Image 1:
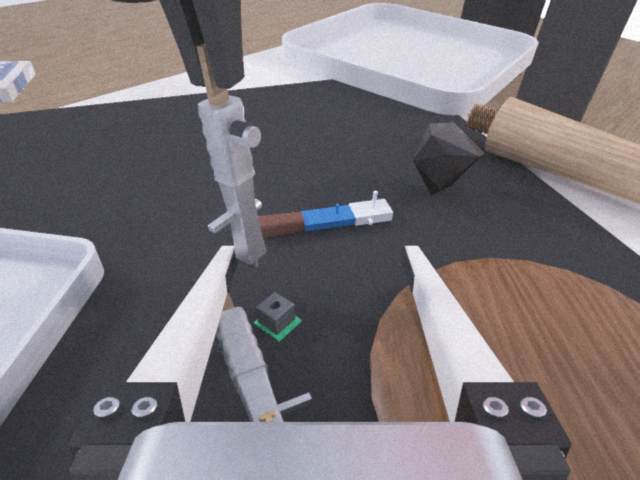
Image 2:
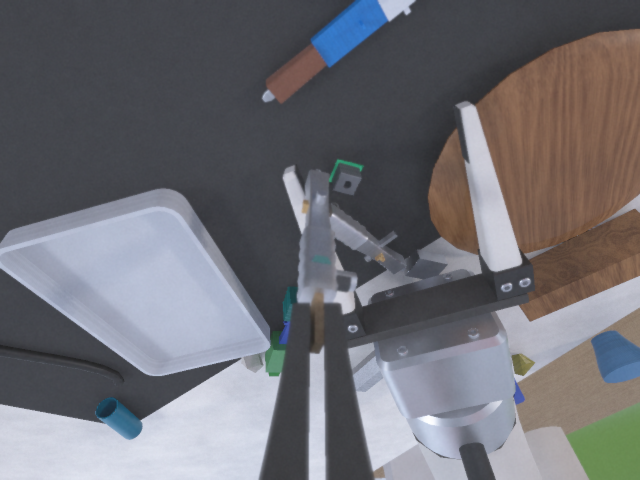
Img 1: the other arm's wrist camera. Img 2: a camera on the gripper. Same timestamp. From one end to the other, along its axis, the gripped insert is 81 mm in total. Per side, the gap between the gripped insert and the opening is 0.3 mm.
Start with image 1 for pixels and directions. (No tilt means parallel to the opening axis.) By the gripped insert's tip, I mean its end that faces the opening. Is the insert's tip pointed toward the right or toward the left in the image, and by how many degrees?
Toward the right, 2°
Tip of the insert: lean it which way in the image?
Left
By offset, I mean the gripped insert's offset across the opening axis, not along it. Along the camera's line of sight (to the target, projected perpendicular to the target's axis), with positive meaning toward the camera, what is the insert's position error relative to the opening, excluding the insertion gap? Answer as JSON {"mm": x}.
{"mm": -16.3}
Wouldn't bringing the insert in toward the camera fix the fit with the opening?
Yes
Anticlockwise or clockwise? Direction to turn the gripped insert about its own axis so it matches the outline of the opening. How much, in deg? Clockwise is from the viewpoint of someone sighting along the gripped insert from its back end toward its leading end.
Hard to tell from this view: probably between 32 degrees clockwise and 0 degrees. I'd look again from closer, or from another side.
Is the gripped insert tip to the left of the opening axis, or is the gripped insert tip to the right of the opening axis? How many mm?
5.9 mm left
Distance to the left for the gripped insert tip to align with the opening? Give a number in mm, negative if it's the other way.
-5.9
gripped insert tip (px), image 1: (253, 265)
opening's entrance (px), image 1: (275, 305)
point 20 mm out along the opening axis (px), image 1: (270, 264)
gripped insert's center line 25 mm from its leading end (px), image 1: (242, 212)
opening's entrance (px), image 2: (347, 184)
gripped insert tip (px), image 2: (317, 172)
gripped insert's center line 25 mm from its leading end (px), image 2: (317, 211)
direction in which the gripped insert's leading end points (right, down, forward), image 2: [-0.01, -0.70, 0.72]
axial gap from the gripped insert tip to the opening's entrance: 6.1 mm
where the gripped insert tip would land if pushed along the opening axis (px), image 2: (316, 164)
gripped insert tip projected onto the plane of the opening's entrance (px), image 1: (255, 277)
